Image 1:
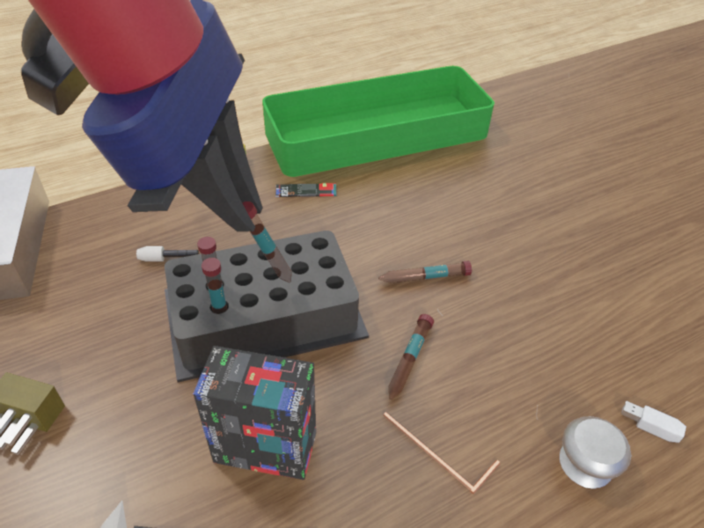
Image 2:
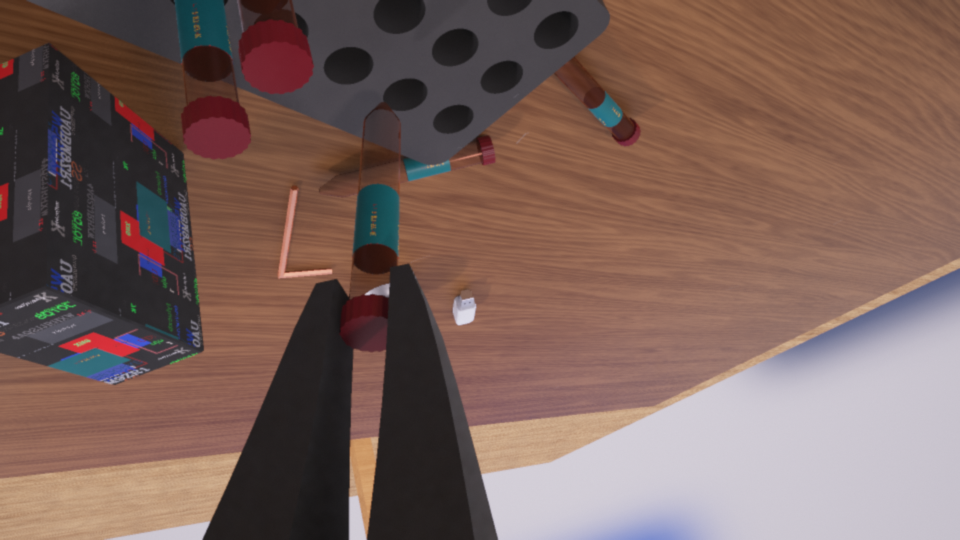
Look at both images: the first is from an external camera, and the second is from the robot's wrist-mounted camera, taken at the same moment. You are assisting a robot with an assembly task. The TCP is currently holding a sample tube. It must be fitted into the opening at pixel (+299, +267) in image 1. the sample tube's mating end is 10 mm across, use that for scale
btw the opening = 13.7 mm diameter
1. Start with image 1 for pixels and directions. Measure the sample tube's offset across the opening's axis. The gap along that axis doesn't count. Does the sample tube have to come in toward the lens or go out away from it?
out
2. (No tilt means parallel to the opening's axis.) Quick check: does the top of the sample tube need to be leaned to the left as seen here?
No.
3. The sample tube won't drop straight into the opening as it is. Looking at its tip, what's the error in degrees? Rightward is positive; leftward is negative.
+19°
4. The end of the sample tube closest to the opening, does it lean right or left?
It leans right.
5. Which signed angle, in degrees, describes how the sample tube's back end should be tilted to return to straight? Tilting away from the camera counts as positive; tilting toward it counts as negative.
+3°
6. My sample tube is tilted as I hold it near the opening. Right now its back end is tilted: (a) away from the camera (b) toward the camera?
b
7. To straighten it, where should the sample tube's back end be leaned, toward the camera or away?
It should be leaned away from the camera.
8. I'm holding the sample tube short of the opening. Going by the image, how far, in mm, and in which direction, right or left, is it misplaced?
8.1 mm, left
